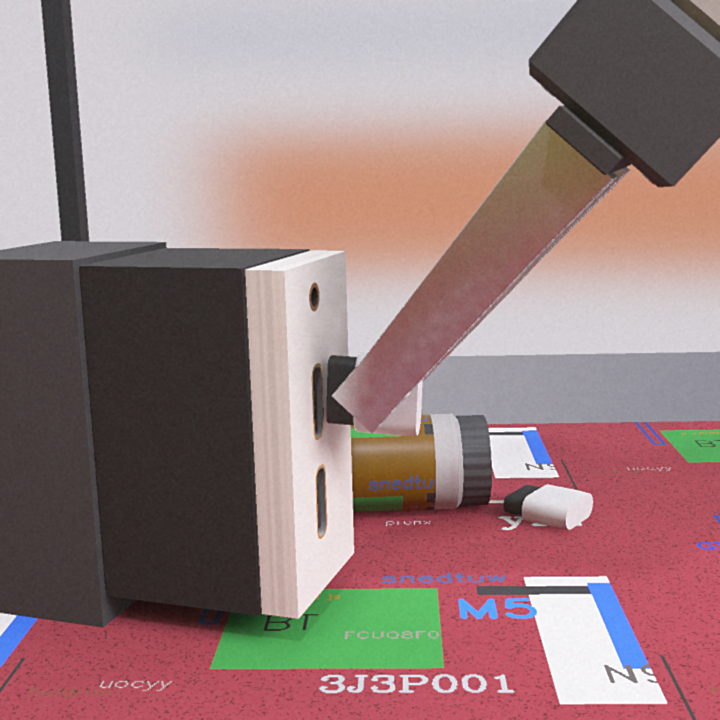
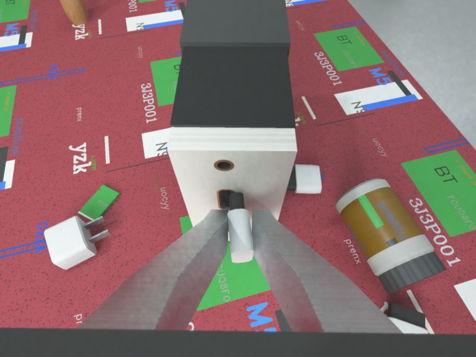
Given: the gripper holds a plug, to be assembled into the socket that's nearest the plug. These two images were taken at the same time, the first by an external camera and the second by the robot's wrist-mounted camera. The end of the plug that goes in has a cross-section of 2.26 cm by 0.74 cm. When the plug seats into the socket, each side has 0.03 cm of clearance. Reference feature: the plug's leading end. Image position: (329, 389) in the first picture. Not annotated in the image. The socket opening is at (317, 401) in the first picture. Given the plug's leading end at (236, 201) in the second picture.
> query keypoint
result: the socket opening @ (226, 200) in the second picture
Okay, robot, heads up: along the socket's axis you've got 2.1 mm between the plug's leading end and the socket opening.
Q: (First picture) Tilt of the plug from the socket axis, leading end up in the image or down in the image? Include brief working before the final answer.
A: Leading end at (329, 389)
20 mm back along its center line: (389, 394)
If it were straight, that would be at (387, 392)
The difference has a component of 1.6 px down in the image
At about 3.1 px/mm, that's 1.6 / 3.1 = 0.5 mm
Its rear end leans asin(0.5 / 20) = 1° that way, so its leading end points up in the image
=> Up
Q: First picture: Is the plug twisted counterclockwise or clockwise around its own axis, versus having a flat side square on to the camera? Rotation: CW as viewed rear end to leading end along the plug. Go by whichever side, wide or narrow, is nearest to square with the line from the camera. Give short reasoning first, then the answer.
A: Across its leading end, its midline runs from (328, 422) to (330, 355)
Square to the camera, that would run from (326, 423) to (332, 354)
So it's rolled about 15° counterclockwise
=> Counterclockwise
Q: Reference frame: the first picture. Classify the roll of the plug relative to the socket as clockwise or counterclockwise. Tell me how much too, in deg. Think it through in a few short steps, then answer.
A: Across its leading end, its midline runs from (328, 422) to (330, 355)
Matched to the socket, that would run from (328, 422) to (330, 355)
So it's rolled about 0°
=> 0°
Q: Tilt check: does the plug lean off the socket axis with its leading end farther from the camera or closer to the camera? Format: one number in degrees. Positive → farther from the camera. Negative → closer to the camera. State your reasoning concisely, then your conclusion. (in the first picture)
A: If it were straight, the plug would be seen about 70° from end-on
It's seen about 78° from end-on
Its rear end leans 78 - 70 = 8° farther from the camera, so its leading end points closer to the camera
=> -8
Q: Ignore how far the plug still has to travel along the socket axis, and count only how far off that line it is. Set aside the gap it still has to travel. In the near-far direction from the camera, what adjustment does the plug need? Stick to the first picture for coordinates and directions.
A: Move it nearer the camera.
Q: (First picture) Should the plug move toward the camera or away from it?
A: toward
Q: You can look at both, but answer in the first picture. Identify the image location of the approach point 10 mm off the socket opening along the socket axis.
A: (347, 403)
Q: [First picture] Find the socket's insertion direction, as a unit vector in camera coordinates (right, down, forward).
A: [-0.95, -0.04, 0.31]
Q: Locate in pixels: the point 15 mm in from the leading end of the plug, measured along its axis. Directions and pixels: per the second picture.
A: (239, 227)
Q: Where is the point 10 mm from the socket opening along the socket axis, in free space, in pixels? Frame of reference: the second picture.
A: (225, 216)
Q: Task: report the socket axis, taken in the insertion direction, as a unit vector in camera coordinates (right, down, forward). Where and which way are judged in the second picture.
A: [0.01, -0.85, 0.52]
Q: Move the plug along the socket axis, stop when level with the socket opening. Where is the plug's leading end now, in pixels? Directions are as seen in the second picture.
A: (236, 197)
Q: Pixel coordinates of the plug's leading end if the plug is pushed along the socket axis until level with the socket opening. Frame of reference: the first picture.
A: (323, 388)
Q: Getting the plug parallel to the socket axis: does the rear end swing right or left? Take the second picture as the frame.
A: Left
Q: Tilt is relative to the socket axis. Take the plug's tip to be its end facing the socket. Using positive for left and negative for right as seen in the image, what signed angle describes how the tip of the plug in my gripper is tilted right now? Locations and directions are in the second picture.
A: 7°
